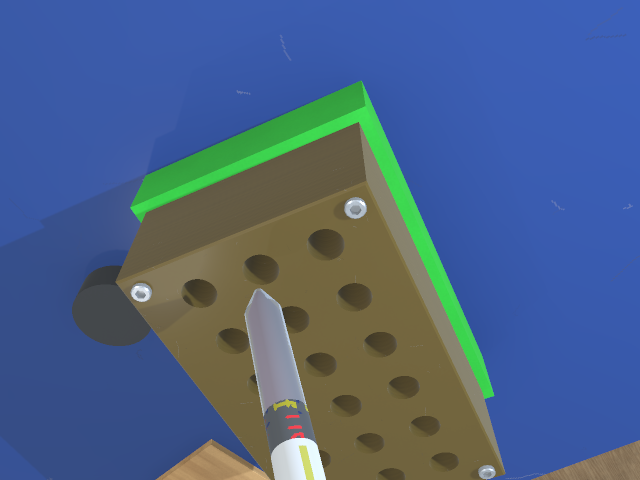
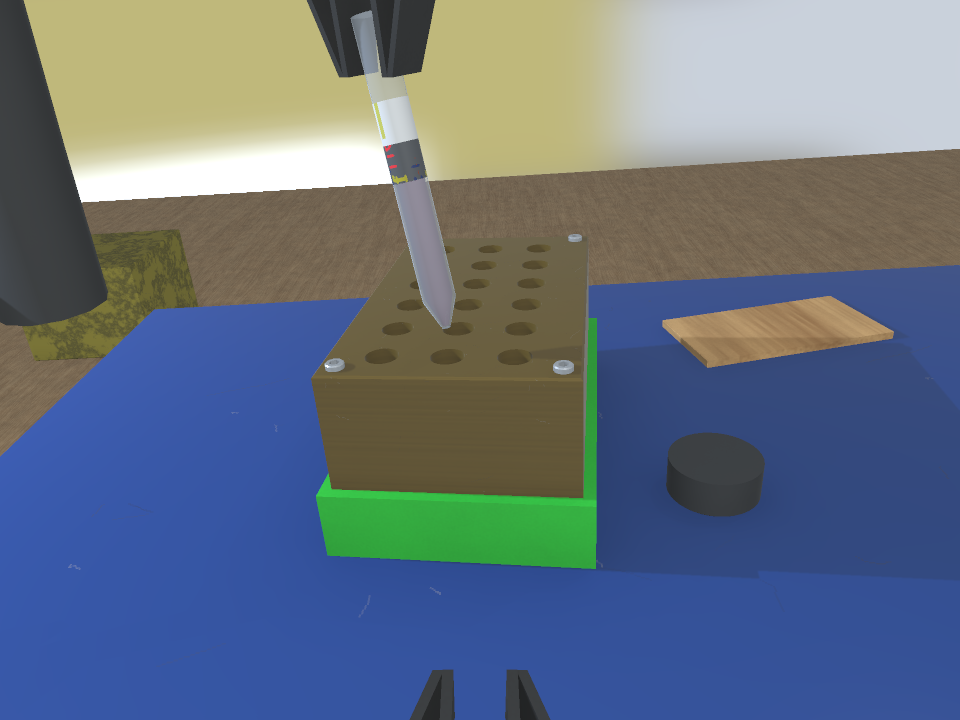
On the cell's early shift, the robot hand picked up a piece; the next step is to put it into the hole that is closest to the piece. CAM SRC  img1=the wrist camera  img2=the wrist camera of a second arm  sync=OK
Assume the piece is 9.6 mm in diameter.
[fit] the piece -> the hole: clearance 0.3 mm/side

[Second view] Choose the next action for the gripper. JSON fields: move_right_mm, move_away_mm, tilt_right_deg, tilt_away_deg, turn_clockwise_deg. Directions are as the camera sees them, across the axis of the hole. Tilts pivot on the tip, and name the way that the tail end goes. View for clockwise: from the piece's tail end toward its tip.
{"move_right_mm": -0.5, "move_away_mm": -0.7, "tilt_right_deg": 8, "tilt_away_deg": -9, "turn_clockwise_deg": 0}
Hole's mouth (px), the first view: (260, 269)
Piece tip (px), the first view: (258, 291)
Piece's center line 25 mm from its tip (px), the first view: (273, 358)
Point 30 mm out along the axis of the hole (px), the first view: (251, 342)
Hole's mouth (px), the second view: (447, 356)
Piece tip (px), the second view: (446, 327)
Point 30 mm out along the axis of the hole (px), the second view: (438, 258)
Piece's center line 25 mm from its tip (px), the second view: (425, 242)
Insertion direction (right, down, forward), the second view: [0.06, 0.89, 0.44]
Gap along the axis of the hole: 9 mm
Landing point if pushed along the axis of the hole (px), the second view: (448, 355)
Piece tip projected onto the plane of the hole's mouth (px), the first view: (261, 272)
